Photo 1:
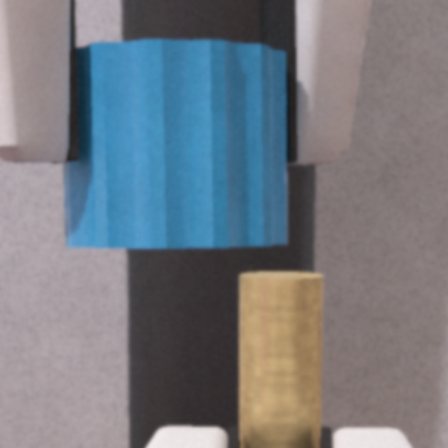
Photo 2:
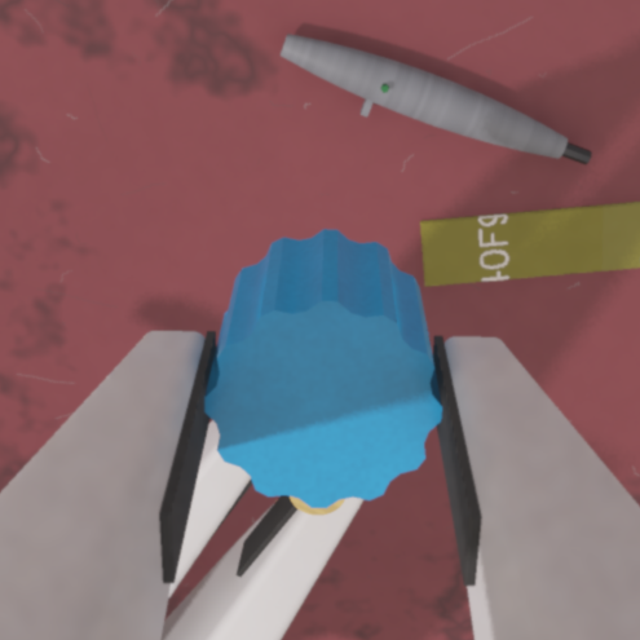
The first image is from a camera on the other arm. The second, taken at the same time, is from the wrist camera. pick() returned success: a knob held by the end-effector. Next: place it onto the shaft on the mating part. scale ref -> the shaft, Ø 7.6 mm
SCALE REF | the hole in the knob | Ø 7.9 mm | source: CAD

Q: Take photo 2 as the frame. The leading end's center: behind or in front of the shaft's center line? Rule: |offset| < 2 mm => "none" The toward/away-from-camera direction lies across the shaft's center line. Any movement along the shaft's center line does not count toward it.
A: in front
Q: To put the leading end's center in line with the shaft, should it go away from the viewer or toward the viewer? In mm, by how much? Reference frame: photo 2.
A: away, 25.8 mm
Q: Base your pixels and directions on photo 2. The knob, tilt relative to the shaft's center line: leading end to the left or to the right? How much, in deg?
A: right, 0.1°
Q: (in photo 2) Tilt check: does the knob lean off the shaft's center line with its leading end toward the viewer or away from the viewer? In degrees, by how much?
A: away, 2.1°
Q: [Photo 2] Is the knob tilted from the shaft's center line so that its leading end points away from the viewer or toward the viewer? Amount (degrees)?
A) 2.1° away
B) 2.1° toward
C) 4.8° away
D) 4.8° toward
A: A
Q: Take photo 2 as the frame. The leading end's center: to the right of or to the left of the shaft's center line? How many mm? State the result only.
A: right, 0.5 mm
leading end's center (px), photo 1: [176, 244]
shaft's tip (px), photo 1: [281, 275]
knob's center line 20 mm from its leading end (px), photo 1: [172, 59]
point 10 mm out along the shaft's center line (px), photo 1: [282, 165]
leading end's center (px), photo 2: [325, 323]
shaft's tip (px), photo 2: [318, 492]
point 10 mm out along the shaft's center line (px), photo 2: [316, 541]
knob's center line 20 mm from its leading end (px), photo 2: [324, 406]
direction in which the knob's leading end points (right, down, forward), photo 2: [-0.03, -0.40, 0.91]
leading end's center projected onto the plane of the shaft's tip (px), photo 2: [325, 319]
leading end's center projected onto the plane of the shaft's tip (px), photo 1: [176, 256]
